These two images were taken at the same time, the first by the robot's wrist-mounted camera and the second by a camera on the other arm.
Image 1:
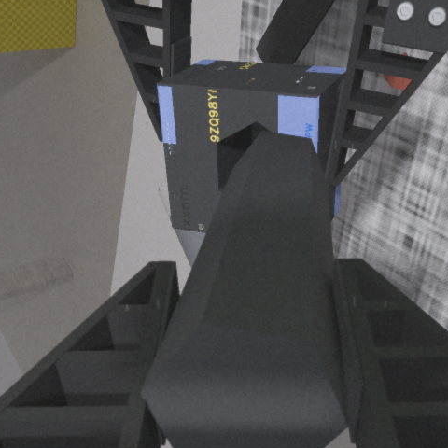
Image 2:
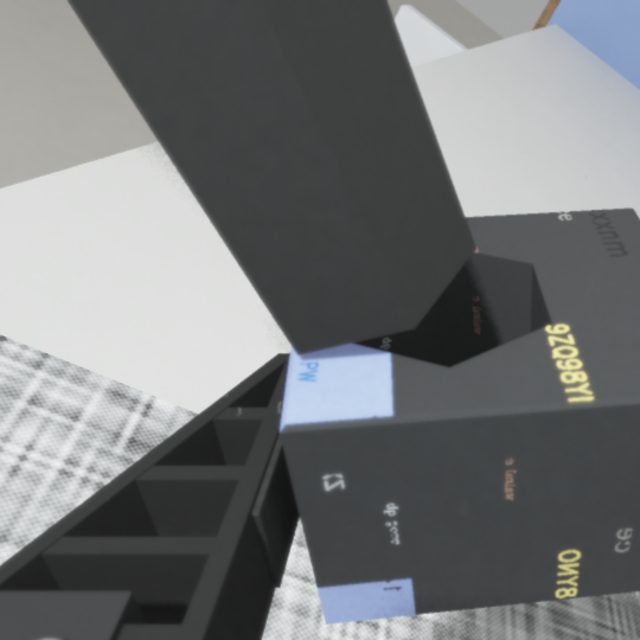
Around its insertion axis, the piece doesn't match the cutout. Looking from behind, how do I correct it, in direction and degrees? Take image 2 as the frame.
Clockwise by 23°
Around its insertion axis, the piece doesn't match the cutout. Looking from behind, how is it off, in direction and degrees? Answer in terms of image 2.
Counter-clockwise by 23°
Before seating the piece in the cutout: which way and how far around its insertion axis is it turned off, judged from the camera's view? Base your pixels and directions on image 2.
counterclockwise 23°
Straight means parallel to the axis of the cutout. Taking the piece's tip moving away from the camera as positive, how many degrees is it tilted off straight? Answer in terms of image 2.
6°
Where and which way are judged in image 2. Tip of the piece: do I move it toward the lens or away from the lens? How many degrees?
Toward the lens, 6°
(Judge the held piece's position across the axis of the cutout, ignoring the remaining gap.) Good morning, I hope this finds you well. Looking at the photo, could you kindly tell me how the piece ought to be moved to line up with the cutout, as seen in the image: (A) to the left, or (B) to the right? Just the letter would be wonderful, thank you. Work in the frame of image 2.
B
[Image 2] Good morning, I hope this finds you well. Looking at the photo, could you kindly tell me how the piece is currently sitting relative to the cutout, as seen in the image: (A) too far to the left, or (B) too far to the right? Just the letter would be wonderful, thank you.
A
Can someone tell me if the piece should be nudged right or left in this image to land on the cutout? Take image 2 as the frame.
It should be nudged right.
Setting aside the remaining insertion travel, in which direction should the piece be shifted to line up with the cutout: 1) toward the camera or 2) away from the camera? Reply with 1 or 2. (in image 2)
2
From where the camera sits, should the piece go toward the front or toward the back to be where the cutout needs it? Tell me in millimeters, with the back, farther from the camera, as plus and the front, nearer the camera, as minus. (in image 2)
+1.4 mm
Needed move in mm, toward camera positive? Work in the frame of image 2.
-1.4 mm
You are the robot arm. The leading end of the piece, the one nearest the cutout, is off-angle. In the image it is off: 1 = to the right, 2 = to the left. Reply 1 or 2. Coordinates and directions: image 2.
1
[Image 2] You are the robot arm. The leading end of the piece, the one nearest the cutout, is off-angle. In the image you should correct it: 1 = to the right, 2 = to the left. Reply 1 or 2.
2
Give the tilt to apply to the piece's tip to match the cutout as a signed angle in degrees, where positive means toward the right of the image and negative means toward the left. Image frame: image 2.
-17°
